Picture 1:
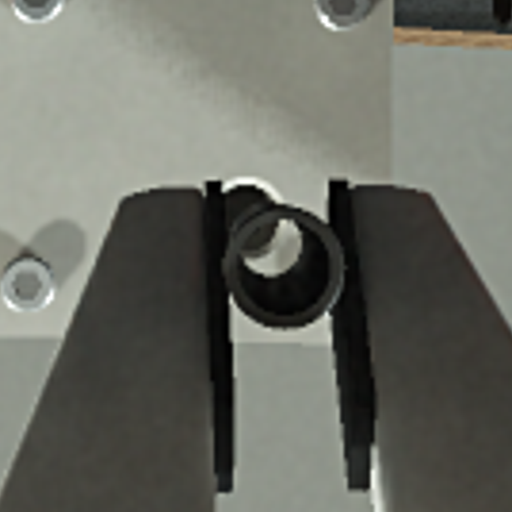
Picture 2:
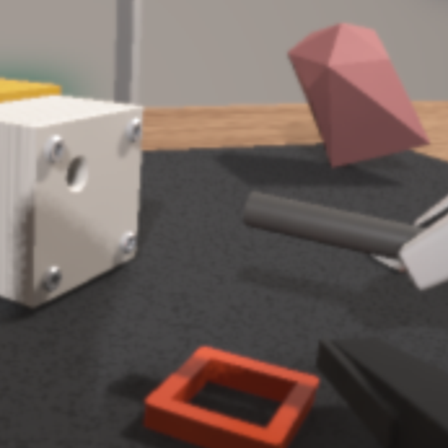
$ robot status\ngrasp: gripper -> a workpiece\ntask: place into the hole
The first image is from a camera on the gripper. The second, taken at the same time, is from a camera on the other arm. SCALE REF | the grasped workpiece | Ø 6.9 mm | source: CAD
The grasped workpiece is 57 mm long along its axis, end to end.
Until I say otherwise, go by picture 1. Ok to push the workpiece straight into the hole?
No. Swing the workpiece's tail end 2 degrees right and 2 degrees down in the image, pivoting on its leading end. Then push it straight in.
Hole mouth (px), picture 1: (246, 218)
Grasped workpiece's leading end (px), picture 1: (269, 242)
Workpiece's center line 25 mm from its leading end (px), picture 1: (274, 251)
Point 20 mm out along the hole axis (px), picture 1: (255, 228)
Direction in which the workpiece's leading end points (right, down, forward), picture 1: [0.04, 0.16, 0.99]
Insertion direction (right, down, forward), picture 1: [0.00, 0.12, 0.99]
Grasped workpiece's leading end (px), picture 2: (249, 208)
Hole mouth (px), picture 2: (77, 173)
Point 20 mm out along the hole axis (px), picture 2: (153, 189)
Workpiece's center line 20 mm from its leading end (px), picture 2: (345, 230)
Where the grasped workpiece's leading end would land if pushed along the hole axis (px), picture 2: (77, 174)
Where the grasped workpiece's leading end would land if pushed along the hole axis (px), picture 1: (246, 217)
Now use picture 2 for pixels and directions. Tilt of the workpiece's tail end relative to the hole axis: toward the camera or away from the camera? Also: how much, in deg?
Away, 3 degrees
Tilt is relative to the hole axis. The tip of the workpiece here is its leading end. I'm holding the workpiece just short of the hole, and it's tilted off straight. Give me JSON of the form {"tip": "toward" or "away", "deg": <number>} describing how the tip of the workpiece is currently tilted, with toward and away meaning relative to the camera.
{"tip": "toward", "deg": 3}
